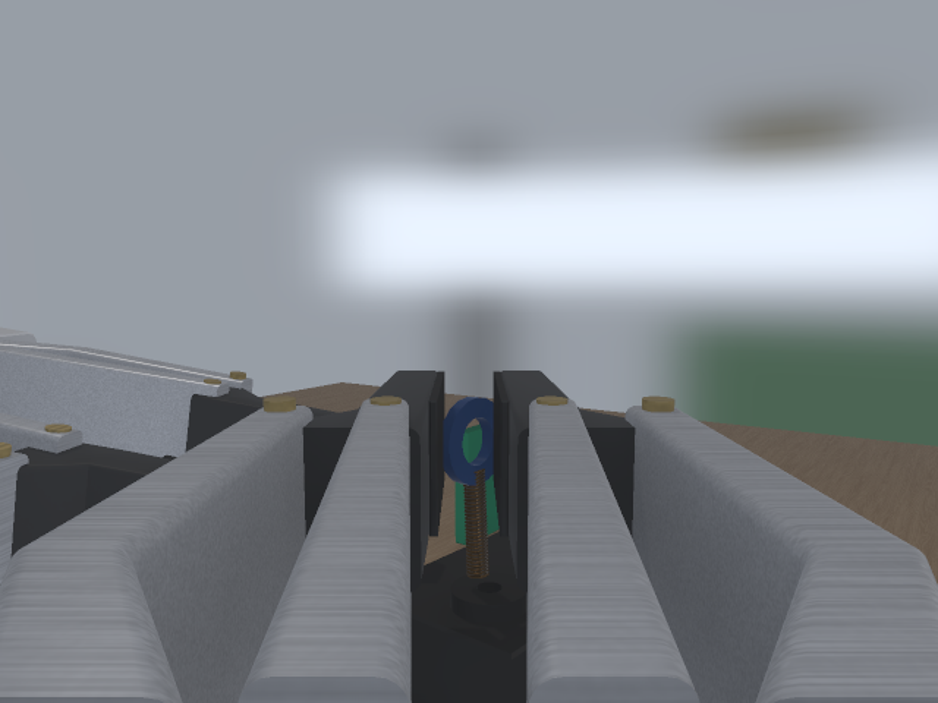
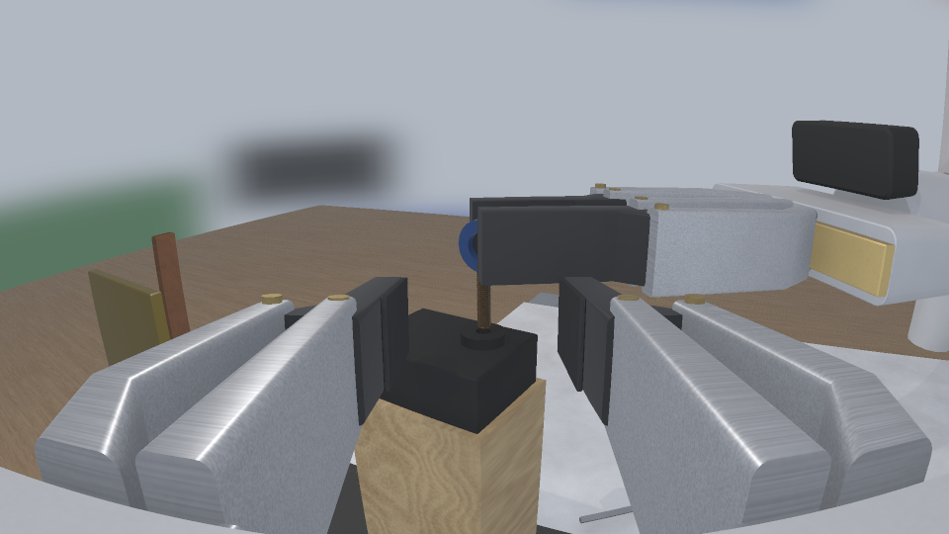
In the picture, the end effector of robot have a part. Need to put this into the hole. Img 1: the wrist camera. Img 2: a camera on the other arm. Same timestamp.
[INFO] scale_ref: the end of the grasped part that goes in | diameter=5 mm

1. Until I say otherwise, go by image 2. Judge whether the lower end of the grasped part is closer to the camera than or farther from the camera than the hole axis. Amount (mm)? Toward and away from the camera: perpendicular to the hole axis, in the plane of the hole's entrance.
2 mm closer

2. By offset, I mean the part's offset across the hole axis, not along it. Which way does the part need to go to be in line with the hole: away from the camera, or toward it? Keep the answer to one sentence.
It needs to go away from the camera.

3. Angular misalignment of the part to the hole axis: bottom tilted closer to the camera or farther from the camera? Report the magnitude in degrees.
2° farther
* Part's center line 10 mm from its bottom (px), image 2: [483, 300]
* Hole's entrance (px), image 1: [489, 587]

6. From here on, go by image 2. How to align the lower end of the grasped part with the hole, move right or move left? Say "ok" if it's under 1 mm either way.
ok

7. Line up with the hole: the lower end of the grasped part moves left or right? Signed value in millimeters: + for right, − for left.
0
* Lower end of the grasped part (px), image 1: [478, 574]
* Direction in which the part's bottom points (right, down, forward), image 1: [0.04, 1.00, 0.09]
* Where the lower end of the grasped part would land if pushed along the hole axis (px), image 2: [484, 333]
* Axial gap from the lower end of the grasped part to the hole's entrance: 3 mm
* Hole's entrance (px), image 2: [483, 331]
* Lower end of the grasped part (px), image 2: [484, 326]
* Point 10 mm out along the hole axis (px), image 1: [489, 543]
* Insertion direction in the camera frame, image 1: [0.01, 0.99, 0.11]
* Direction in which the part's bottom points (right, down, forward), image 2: [0.01, 0.95, 0.30]
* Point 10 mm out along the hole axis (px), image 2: [483, 305]
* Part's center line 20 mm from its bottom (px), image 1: [474, 484]
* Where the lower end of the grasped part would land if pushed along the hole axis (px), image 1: [478, 587]
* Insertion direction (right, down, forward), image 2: [0.00, 0.96, 0.27]

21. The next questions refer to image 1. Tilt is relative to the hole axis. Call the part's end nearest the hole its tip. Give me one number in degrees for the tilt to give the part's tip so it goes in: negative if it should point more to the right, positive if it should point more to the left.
+2°

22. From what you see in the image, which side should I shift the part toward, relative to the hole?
The right
